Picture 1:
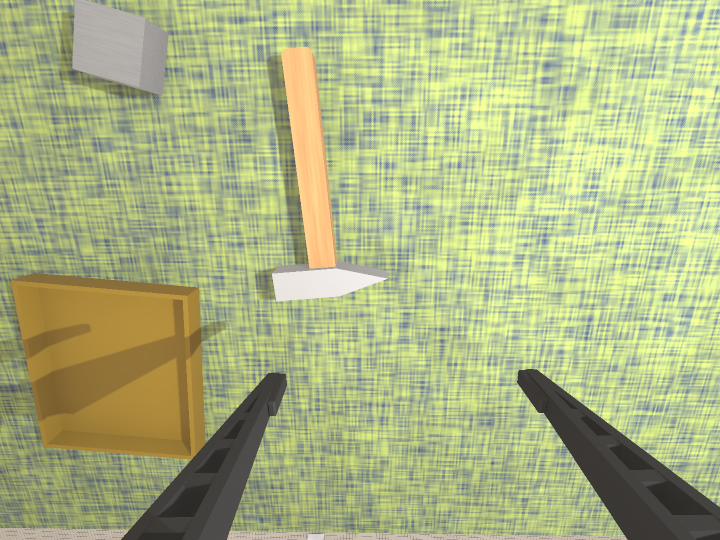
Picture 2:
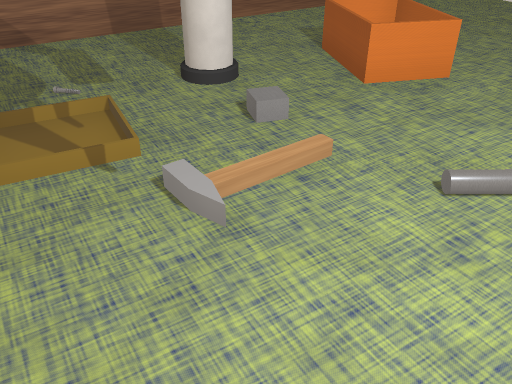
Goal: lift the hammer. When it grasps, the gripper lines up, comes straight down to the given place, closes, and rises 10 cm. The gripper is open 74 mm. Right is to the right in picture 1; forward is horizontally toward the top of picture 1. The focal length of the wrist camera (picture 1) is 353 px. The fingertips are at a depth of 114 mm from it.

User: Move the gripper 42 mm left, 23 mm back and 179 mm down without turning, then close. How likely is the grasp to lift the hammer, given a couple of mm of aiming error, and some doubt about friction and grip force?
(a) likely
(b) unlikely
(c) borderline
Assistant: b

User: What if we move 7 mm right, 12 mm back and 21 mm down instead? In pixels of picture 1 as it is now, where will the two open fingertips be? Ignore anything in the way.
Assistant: [318, 374] and [509, 372]

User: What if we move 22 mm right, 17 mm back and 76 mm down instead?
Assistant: [359, 327] and [496, 325]
